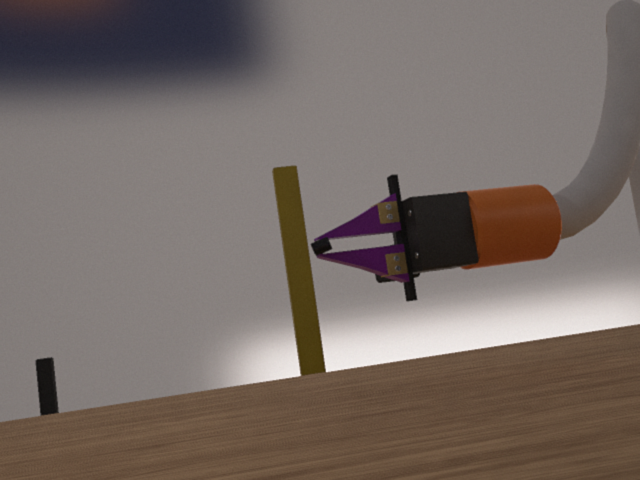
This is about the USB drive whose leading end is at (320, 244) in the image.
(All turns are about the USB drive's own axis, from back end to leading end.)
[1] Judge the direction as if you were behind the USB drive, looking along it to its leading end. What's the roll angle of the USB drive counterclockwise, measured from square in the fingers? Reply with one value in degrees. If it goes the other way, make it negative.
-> -15
